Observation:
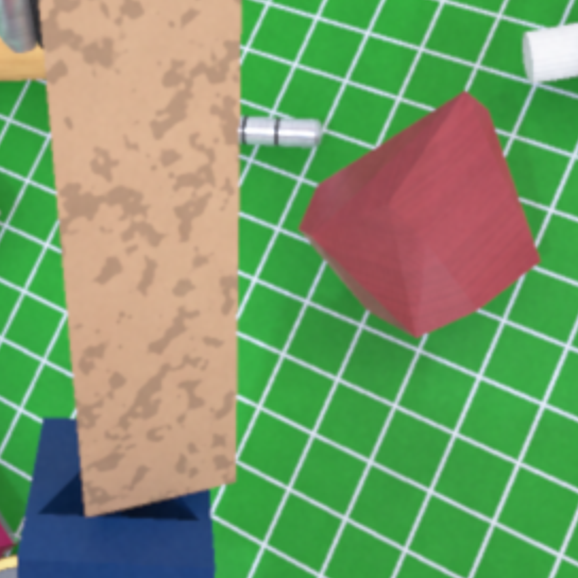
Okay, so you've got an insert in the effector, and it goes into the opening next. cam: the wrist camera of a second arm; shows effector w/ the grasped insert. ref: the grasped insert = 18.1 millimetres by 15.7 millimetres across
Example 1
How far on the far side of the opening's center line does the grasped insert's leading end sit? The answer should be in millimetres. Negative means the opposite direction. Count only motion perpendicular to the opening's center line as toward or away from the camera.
1
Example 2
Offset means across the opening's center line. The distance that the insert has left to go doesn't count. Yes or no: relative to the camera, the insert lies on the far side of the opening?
Yes
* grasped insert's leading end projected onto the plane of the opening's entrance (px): [148, 481]
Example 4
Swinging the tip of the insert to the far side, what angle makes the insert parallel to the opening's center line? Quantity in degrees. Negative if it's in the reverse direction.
-1
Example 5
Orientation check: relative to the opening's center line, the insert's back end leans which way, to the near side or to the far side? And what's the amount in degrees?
near side, 1°
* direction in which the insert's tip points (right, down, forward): [0.05, 0.89, 0.45]
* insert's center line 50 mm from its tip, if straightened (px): [165, 69]
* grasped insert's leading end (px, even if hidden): [149, 473]
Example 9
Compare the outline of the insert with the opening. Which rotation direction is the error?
Counterclockwise
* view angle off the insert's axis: 47°
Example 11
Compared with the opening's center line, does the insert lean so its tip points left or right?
right
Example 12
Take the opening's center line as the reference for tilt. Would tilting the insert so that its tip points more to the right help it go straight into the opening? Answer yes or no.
no
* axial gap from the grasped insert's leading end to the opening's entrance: 1 mm
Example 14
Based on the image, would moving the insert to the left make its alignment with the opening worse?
No
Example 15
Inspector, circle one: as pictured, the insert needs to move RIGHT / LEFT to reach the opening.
Left
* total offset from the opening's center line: 4 mm
